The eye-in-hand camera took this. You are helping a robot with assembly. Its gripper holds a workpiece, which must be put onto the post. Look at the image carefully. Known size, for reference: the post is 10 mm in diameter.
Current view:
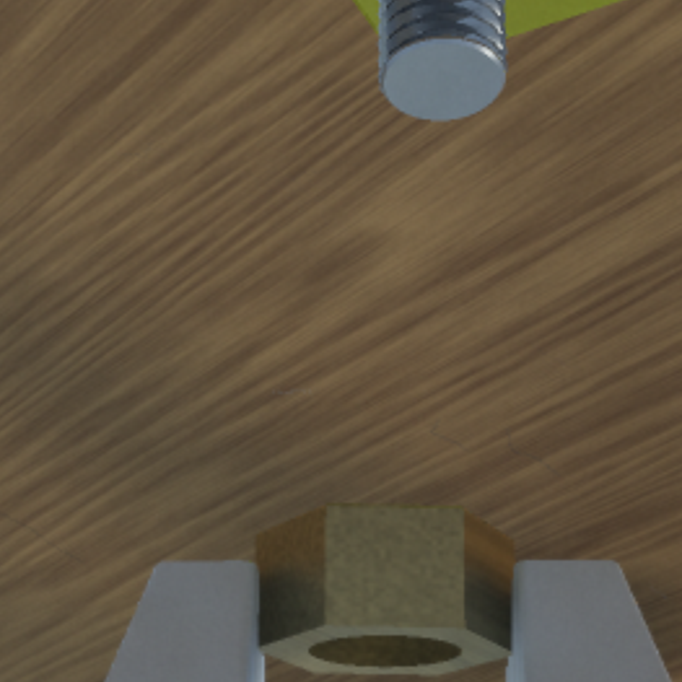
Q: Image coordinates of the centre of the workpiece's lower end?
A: (385, 534)
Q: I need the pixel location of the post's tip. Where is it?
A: (442, 83)
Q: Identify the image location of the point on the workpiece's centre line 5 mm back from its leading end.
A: (385, 603)
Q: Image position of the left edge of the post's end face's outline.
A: (380, 85)
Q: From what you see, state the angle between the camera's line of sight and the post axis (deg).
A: 51 degrees
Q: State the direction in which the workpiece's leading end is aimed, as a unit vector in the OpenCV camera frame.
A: [0.02, -0.97, 0.22]
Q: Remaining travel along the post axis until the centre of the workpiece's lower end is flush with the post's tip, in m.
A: 0.0367 m
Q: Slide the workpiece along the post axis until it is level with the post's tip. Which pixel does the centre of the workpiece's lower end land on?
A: (385, 114)
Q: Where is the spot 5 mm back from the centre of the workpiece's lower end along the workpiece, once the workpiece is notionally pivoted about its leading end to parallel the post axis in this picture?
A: (385, 599)
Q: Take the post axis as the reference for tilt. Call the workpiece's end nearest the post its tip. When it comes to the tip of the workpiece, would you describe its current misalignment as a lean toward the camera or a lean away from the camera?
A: Toward
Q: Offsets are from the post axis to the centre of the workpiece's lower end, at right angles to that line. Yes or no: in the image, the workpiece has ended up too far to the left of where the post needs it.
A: Yes
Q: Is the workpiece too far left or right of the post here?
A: left
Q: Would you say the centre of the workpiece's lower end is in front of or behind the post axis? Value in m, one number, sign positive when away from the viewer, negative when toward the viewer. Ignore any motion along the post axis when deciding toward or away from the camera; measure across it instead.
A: 0.0036
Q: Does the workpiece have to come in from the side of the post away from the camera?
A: Yes
